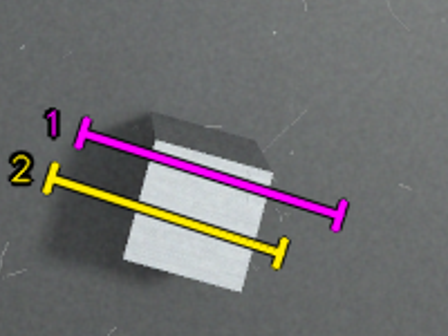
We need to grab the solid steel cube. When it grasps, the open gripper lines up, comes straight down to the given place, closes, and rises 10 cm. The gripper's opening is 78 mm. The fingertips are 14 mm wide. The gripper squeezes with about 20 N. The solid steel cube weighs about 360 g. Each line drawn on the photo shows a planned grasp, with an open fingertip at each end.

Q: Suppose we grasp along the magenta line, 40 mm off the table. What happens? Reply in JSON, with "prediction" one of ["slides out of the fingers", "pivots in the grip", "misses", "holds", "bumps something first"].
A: {"prediction": "misses"}
